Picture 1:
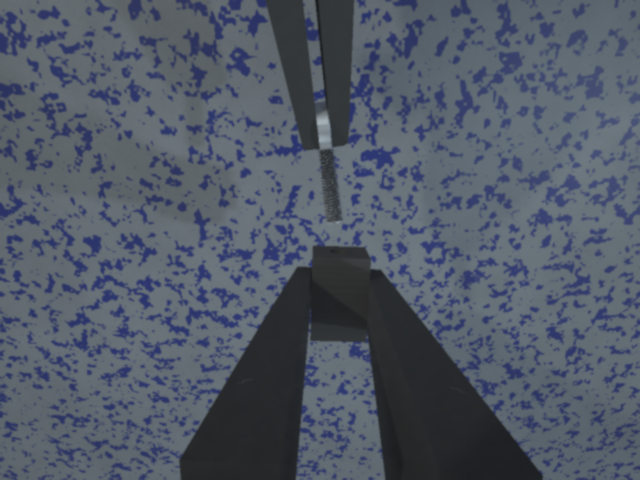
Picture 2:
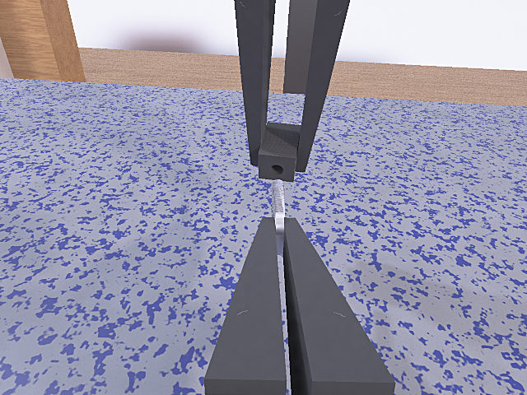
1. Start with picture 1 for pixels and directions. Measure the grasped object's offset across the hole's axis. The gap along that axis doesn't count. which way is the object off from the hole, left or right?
left

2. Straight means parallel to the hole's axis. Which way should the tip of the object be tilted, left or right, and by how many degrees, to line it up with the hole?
Left, 9 degrees

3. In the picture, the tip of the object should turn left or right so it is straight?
left

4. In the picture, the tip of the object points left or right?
right
